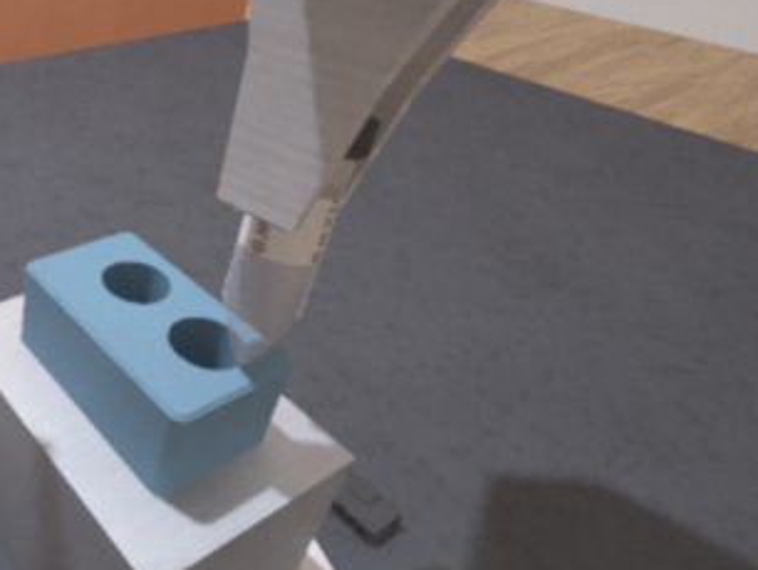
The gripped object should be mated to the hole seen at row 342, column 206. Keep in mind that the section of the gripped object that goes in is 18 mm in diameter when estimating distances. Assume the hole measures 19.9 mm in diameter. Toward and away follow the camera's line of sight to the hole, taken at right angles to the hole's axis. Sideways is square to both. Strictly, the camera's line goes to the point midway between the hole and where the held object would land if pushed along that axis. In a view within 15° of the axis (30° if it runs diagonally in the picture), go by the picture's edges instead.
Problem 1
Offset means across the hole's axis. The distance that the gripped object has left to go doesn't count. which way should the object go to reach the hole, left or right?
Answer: left
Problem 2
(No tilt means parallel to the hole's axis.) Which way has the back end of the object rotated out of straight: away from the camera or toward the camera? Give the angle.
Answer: Away from the camera, 10°
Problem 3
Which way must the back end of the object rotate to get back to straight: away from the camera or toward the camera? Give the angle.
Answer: Toward the camera, 10°
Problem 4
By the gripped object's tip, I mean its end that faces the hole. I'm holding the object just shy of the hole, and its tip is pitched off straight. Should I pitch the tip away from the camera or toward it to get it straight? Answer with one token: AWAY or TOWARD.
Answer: AWAY
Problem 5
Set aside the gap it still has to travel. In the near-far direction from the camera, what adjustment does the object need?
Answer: Move it farther from the camera.
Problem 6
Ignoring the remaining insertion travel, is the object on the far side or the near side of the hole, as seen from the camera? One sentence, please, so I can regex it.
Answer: It is on the near side.
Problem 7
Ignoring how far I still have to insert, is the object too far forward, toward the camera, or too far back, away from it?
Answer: It's too far forward.
